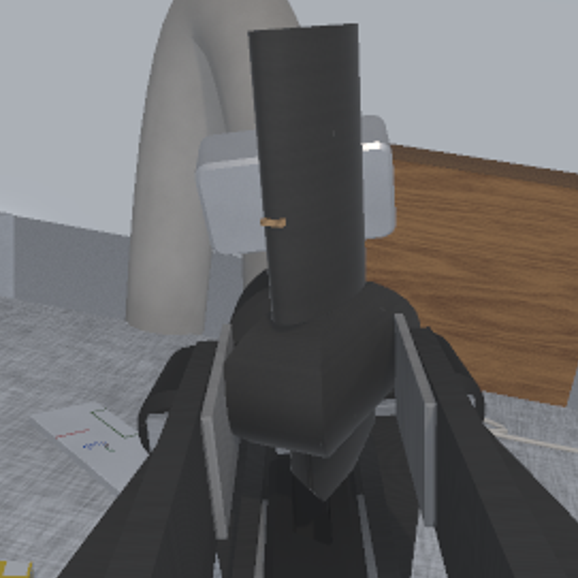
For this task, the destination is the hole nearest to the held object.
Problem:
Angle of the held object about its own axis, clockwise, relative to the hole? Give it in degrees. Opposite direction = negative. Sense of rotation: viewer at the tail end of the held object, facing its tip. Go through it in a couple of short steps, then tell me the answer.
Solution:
Across its tip, its midline runs from (325, 481) to (339, 484)
Matched to the hole, that would run from (324, 483) to (340, 482)
So it's rolled about 28° clockwise
Answer: +28
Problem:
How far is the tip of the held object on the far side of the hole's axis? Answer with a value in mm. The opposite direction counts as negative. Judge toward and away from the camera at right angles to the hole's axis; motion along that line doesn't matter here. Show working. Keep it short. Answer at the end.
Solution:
Tip at (332, 483), hole at (310, 500)
Gap along the axis ≈ 1.0 mm
Pushed straight in, it lands at (332, 487)
Its miss has a component of 11.8 px farther from the camera
Scale that way ≈ 2.64 px/mm
Offset = 11.8 / 2.64 = 4.5 mm
Answer: +4.5
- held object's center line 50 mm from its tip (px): (319, 245)
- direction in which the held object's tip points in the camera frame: [0.06, 0.90, 0.42]
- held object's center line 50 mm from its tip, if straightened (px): (319, 245)
